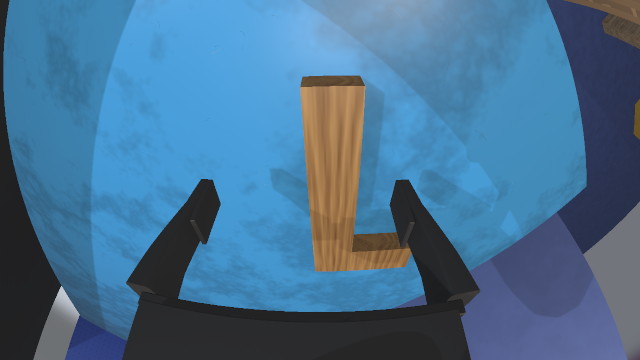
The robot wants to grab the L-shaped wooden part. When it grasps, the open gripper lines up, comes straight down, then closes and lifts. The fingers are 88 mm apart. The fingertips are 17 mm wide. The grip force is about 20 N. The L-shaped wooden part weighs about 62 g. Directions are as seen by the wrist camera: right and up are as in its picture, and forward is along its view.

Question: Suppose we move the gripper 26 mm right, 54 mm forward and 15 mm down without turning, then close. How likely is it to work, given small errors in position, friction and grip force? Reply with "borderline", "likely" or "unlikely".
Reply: likely

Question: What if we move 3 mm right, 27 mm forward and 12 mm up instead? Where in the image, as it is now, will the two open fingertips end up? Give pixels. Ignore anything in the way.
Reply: (239, 169) and (384, 170)

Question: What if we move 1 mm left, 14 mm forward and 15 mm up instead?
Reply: (224, 163) and (383, 163)

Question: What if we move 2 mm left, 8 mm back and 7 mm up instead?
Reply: (206, 177) and (392, 177)

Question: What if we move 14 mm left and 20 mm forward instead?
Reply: (209, 190) and (359, 191)

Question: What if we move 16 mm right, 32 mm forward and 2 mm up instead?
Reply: (261, 187) and (401, 187)

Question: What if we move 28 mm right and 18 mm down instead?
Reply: (270, 228) and (440, 225)
